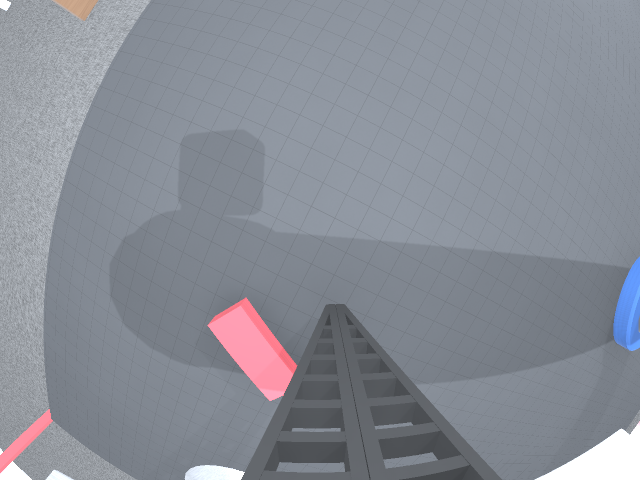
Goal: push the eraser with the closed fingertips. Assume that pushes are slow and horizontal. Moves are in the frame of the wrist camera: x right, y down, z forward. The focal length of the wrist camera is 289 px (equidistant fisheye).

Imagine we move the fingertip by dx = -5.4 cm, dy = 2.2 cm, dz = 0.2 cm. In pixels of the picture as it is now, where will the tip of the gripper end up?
[228, 347]

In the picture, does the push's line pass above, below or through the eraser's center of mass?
Above it

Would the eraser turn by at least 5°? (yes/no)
yes

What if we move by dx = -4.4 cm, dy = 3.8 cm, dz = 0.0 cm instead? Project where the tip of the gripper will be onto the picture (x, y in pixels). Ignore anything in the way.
[248, 378]
